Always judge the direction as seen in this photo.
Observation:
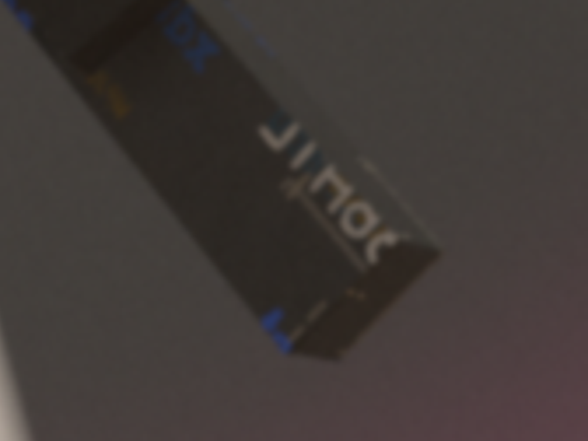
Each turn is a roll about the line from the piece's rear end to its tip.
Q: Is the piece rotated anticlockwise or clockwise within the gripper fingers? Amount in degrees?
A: anticlockwise, 16°
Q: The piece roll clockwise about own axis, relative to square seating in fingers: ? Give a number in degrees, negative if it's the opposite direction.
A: -16
